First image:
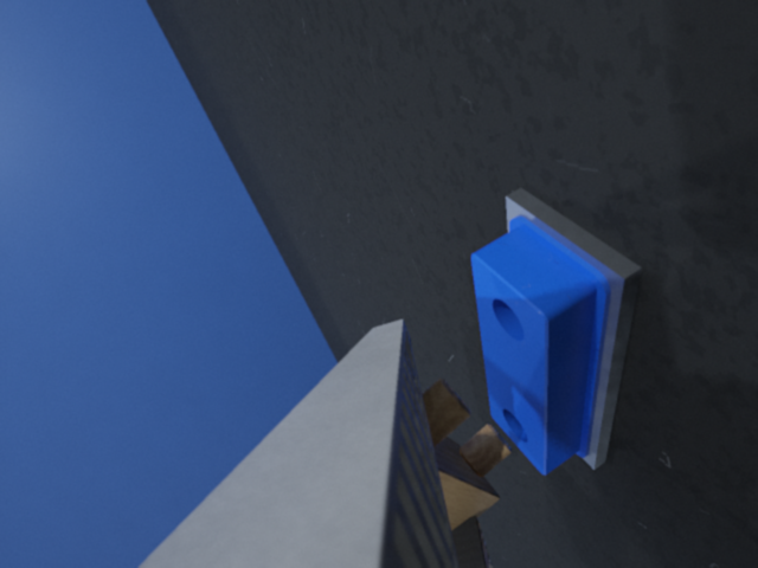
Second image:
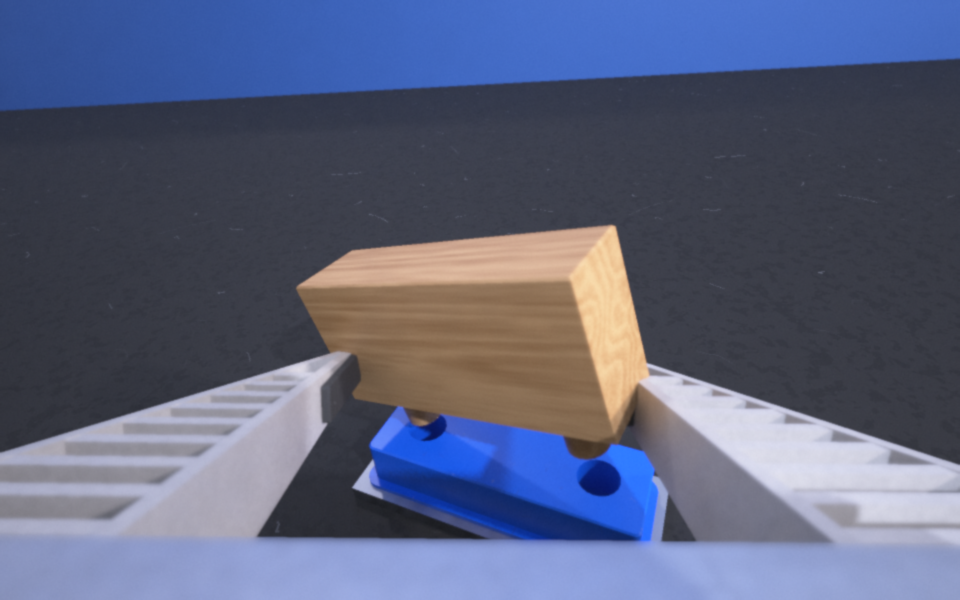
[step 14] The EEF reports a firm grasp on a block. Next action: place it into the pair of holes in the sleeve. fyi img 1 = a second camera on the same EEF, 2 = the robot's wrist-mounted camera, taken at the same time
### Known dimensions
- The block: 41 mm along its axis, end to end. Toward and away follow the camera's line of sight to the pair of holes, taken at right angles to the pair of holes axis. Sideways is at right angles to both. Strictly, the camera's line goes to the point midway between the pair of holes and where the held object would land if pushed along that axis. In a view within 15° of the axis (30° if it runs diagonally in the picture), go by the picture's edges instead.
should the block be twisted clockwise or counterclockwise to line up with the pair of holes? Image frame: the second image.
counterclockwise
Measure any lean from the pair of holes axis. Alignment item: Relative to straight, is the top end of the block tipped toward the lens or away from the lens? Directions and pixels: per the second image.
The top end is tipped 8° away from the lens.
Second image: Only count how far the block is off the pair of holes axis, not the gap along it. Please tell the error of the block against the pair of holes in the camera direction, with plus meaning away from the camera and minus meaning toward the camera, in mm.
-3 mm
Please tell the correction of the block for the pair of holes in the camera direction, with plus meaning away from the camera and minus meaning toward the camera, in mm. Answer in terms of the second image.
+3 mm
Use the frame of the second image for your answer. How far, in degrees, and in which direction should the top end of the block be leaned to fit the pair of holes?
15° to the right
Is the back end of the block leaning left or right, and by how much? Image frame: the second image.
Left, 15°
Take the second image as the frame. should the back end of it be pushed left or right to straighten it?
right
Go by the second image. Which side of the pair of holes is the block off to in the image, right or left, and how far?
Left, 2 mm
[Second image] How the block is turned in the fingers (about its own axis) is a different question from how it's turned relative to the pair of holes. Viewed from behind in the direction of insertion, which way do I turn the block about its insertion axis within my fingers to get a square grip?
Anticlockwise
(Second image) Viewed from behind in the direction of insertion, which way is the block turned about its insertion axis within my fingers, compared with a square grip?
Clockwise
